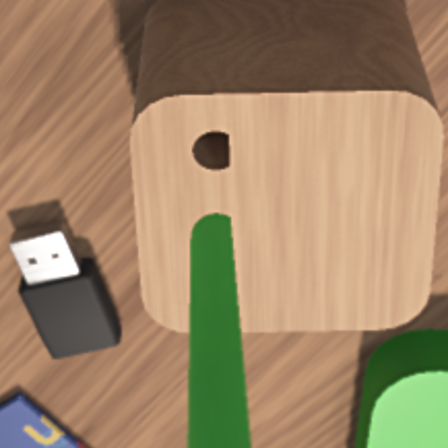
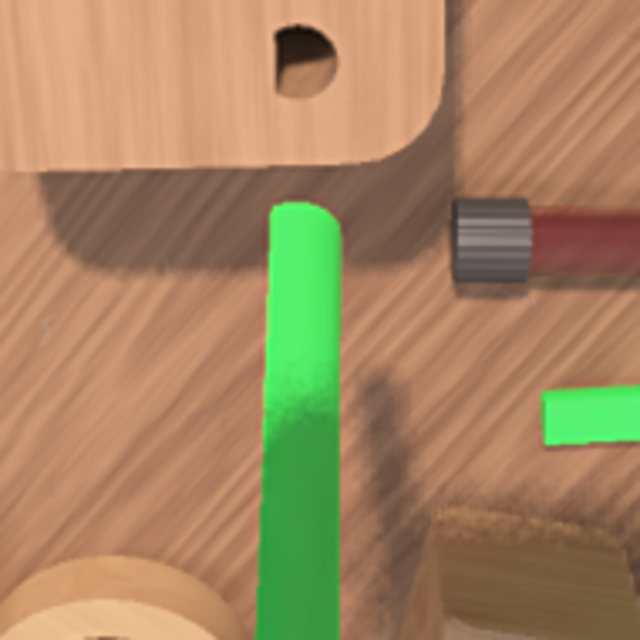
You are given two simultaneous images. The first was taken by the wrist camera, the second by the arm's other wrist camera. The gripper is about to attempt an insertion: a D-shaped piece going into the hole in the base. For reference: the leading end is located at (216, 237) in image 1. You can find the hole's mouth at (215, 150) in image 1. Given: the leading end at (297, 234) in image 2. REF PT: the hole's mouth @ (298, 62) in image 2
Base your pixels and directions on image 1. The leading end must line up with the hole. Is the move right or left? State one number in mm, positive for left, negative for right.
0.2
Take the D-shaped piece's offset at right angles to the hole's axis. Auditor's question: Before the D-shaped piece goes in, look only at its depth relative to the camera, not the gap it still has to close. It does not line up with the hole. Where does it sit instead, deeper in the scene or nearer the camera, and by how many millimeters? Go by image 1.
Nearer the camera, 4.3 mm
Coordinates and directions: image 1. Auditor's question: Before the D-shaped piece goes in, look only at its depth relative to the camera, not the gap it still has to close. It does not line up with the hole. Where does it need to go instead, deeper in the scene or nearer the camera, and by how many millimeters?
Deeper in the scene, 4.3 mm
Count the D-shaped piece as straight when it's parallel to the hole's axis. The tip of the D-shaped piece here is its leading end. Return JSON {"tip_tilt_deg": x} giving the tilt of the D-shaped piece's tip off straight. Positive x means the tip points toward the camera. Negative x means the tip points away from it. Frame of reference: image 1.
{"tip_tilt_deg": -18}
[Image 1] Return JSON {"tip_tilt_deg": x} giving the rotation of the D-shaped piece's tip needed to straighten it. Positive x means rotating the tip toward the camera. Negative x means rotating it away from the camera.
{"tip_tilt_deg": 18}
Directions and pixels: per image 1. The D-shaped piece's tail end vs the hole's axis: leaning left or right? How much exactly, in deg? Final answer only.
1 degree right
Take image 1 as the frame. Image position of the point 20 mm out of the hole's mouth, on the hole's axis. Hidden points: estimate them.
(215, 224)
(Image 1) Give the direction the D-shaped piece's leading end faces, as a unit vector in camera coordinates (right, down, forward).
[-0.02, -0.20, 0.98]
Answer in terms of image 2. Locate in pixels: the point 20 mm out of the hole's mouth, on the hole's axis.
(299, 145)
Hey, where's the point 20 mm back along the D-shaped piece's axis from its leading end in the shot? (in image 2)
(292, 419)
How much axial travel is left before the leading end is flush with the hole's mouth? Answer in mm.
28.8 mm
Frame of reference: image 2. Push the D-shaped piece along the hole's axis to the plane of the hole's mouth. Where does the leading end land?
(296, 103)
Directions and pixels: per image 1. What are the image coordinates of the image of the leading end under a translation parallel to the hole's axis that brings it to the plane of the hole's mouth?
(216, 129)
